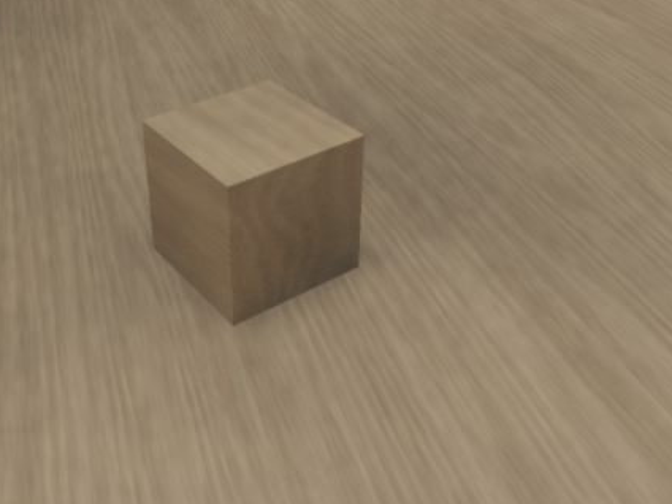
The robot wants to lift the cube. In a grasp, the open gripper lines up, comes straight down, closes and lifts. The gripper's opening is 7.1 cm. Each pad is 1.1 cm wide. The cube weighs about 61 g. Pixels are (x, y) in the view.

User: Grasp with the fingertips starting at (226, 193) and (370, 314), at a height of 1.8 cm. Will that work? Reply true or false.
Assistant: false
